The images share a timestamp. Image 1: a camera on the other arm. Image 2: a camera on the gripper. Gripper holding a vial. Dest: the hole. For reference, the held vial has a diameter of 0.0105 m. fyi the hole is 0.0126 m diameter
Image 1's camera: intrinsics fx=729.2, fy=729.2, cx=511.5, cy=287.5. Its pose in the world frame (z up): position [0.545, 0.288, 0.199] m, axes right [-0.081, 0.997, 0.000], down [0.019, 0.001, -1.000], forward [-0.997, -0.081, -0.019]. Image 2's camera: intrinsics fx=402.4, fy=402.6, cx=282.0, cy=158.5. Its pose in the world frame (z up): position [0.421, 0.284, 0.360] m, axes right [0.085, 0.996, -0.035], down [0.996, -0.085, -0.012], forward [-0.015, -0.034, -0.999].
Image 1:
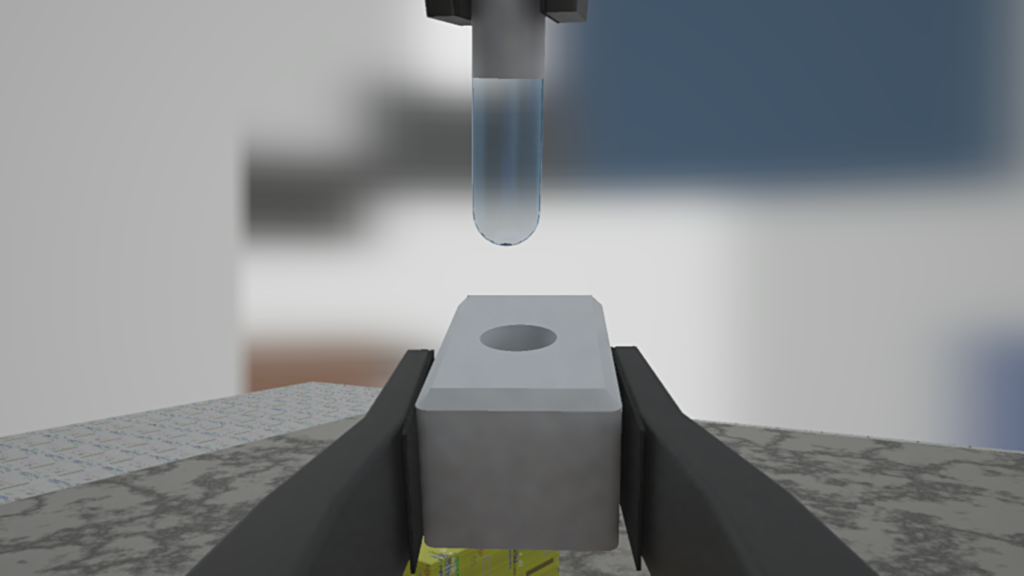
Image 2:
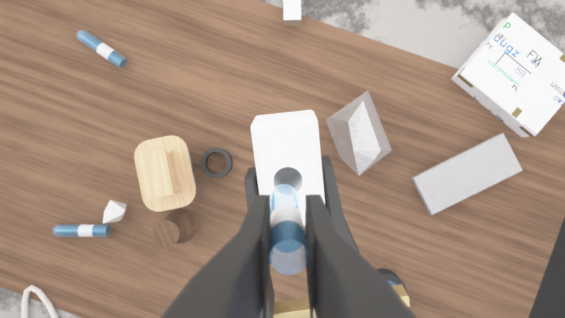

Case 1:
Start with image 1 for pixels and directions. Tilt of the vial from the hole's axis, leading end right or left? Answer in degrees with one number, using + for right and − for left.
-2
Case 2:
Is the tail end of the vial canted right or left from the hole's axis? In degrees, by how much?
2 degrees right
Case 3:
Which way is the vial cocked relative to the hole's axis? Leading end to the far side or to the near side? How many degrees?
1 degree to the far side
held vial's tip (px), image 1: [506, 244]
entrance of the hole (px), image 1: [518, 337]
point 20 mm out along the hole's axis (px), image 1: [515, 215]
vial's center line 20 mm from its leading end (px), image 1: [507, 113]
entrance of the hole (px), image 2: [287, 181]
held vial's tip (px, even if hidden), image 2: [283, 193]
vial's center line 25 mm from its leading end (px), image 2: [286, 219]
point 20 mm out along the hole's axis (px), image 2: [288, 197]
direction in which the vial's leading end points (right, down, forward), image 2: [-0.02, -0.26, 0.96]
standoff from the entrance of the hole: 15.3 mm
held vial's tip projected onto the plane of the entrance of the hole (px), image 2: [284, 181]
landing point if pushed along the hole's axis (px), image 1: [508, 337]
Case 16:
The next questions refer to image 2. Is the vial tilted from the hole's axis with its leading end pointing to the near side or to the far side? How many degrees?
1 degree to the near side
